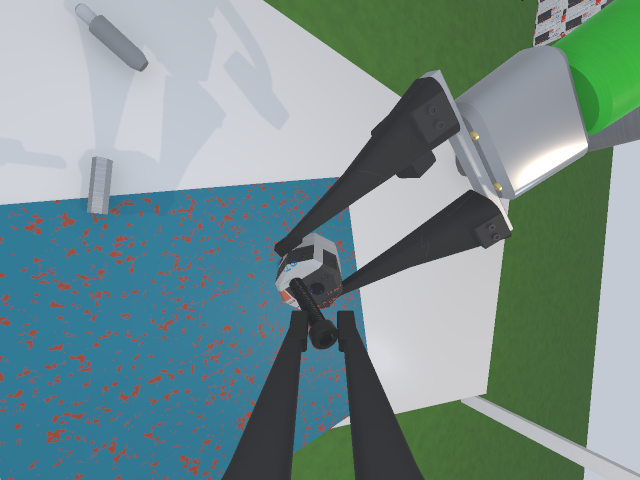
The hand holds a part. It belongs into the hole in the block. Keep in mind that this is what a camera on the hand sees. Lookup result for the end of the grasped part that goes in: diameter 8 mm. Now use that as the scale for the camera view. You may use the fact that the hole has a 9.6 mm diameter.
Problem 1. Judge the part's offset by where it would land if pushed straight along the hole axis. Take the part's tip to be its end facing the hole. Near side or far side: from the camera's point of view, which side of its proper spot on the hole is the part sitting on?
Near side

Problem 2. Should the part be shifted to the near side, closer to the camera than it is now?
No

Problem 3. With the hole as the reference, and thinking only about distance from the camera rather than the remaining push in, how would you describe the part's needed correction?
Further from the camera

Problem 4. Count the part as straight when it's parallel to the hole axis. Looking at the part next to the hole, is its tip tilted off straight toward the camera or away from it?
Its tip is tilted off away from the camera.

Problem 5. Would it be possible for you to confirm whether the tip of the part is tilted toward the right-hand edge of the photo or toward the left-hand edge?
It is tilted toward the left-hand edge.

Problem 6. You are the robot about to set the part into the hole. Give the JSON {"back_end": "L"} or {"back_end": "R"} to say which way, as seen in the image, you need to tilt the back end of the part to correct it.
{"back_end": "L"}

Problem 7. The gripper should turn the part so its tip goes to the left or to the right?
So the tip goes to the right.

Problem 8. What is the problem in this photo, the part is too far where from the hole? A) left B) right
A
